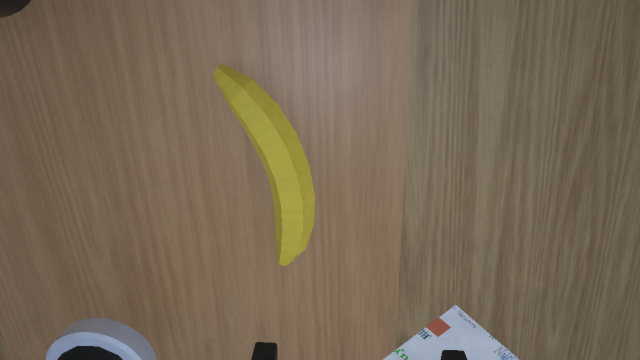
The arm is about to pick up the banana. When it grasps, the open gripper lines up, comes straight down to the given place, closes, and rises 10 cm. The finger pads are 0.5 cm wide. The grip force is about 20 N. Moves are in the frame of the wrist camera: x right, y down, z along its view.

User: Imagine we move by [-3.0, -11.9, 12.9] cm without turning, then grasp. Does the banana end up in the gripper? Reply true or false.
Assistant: false

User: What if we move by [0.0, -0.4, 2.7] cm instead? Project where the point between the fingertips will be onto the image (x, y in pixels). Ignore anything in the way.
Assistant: [351, 315]
